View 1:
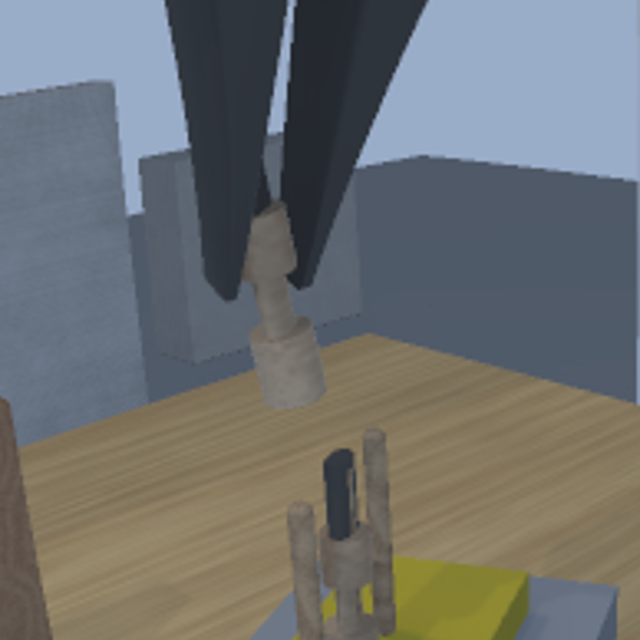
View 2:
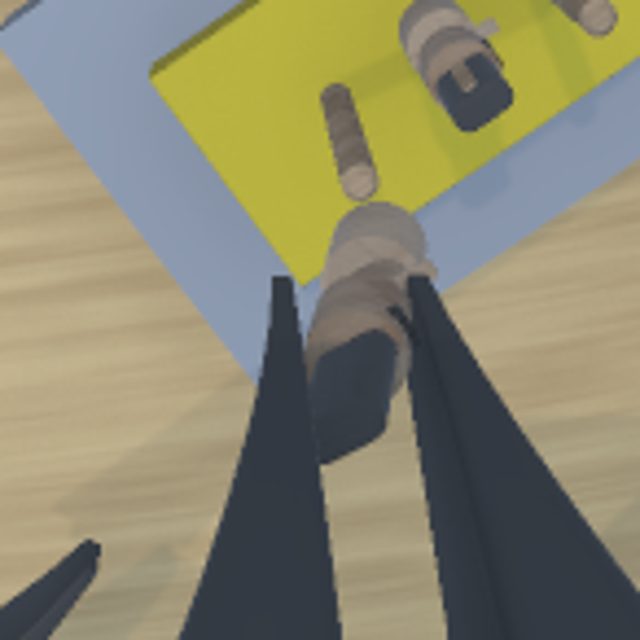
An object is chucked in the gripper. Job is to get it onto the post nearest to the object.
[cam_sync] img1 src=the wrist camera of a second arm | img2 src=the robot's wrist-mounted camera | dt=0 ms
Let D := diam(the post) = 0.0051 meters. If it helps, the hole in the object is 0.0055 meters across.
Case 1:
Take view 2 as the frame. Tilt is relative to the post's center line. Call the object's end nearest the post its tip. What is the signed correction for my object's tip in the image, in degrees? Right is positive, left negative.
-9°
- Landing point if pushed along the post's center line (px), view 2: x=364, y=193
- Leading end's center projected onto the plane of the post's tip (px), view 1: x=304, y=505
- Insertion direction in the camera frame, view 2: [0.04, -0.16, 0.99]
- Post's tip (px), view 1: x=299, y=503
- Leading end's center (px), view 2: x=379, y=246
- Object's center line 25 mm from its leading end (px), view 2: x=363, y=324
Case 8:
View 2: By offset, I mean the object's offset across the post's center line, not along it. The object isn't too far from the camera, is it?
Yes, it is.
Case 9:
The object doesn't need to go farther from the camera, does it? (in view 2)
No, it doesn't.
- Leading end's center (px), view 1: x=295, y=395
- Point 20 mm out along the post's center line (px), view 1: x=291, y=402
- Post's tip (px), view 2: x=360, y=185
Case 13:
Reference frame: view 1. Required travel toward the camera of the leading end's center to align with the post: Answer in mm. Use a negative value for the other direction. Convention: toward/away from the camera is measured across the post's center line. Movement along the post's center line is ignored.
-0.7
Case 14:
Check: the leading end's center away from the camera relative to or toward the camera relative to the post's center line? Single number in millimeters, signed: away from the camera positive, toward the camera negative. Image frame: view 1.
-0.7
